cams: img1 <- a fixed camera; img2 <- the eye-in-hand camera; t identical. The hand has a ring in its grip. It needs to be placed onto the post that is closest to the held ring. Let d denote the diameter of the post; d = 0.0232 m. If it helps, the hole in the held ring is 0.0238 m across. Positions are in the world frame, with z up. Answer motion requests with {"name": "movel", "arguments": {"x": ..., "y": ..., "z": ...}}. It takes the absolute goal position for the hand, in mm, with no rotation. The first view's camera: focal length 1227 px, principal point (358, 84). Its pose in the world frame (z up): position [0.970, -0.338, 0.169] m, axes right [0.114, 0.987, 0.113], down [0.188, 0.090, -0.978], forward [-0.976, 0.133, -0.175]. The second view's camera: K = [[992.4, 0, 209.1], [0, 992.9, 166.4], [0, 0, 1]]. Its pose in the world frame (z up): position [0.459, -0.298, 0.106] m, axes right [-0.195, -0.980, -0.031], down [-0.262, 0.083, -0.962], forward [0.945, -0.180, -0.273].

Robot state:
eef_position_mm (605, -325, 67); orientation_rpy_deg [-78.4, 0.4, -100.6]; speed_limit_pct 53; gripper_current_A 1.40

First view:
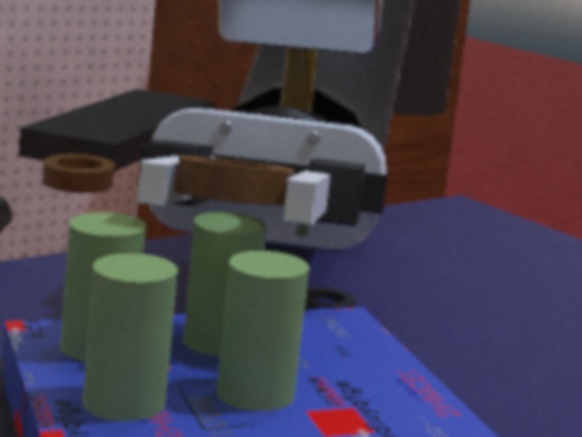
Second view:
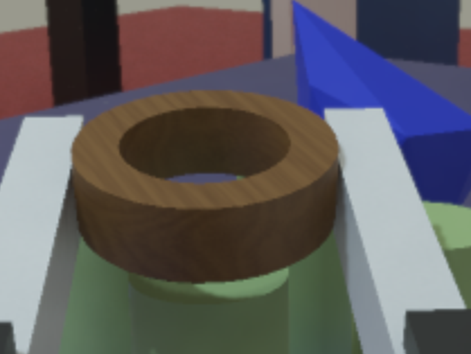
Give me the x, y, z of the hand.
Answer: (605, -325, 67)
